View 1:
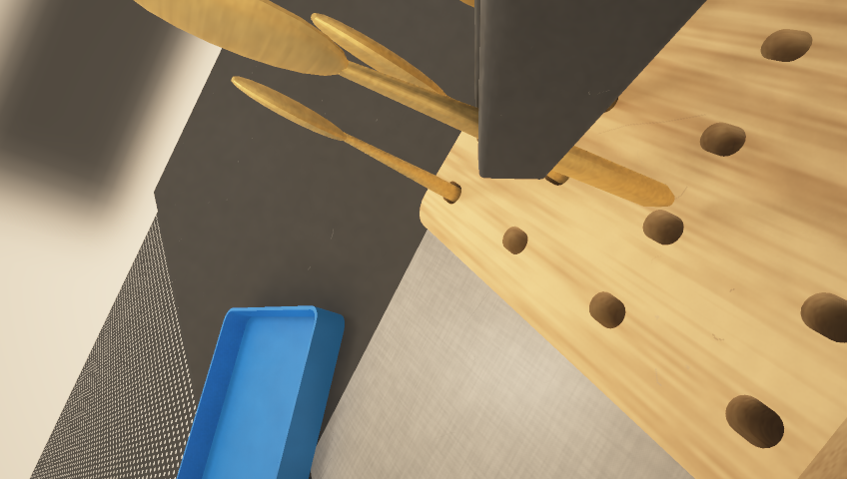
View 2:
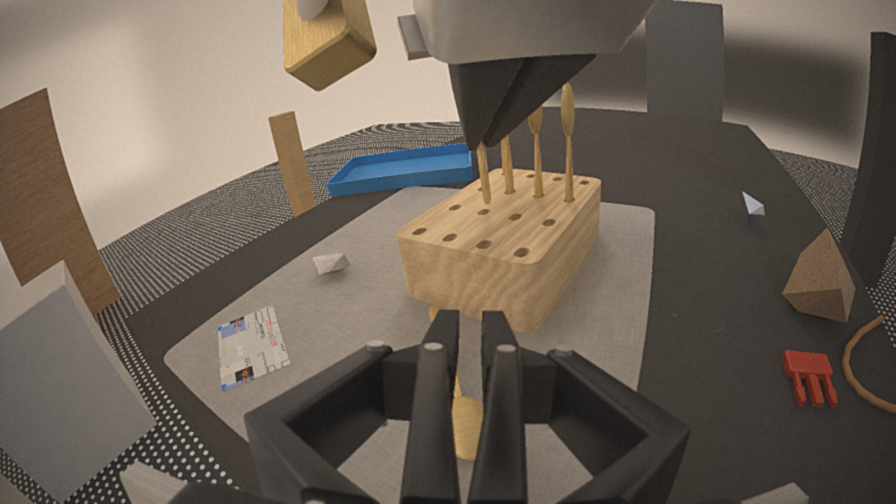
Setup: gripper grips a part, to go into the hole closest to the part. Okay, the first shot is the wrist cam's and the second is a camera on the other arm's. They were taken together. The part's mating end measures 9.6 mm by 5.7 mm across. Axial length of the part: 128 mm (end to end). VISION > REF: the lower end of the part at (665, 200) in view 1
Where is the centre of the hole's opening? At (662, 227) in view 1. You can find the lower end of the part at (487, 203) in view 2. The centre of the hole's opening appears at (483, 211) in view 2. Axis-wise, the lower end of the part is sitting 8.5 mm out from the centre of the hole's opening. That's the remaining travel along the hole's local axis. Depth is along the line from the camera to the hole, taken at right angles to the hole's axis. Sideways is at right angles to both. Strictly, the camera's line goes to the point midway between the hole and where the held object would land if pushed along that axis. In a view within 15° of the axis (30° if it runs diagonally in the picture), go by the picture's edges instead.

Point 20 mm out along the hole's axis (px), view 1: (620, 199)
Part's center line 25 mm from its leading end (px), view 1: (589, 168)
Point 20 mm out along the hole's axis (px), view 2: (481, 187)
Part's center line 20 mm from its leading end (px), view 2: (484, 177)
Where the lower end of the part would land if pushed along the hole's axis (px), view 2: (488, 214)
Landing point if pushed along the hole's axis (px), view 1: (682, 212)
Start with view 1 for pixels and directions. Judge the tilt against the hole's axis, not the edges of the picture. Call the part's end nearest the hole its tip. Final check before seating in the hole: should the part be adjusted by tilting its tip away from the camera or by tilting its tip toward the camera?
It should be adjusted by tilting its tip 9° away from the camera.
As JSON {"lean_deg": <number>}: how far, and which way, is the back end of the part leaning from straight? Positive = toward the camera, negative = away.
{"lean_deg": -9}
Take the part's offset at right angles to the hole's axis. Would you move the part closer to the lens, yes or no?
No
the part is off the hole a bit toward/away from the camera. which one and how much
toward, 1.9 mm
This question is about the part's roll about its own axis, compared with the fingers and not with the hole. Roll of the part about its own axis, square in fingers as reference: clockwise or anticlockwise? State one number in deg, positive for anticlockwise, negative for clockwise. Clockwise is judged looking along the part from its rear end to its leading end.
-26
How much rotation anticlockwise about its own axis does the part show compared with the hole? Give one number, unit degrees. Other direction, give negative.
22
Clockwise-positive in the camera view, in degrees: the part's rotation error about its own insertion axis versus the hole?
-22°
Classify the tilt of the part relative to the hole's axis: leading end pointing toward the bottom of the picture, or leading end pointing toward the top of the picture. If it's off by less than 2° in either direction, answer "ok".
Up
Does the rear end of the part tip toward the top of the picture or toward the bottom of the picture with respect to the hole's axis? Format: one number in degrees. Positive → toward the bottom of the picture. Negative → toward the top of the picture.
9
